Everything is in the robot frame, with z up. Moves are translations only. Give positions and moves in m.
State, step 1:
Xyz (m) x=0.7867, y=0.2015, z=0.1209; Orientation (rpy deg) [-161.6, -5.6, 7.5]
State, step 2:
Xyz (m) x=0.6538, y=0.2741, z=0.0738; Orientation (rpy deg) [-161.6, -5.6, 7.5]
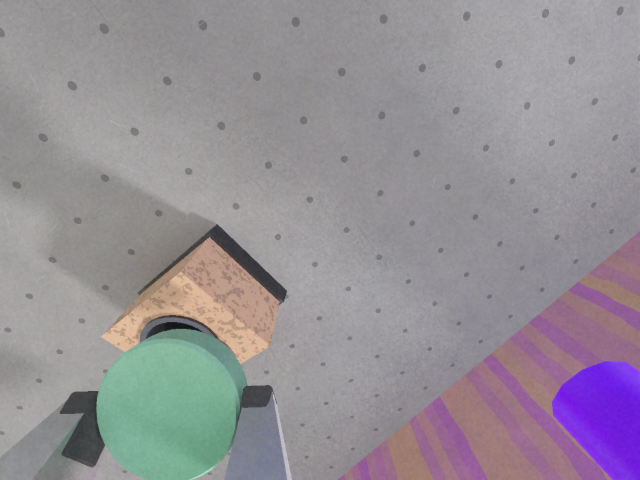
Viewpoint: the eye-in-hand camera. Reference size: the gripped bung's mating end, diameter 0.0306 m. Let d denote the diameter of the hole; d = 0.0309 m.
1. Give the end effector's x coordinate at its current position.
0.6538 m
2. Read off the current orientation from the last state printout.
[-161.6, -5.6, 7.5]
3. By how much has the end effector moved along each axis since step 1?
x=-0.1329, y=0.0726, z=-0.0471
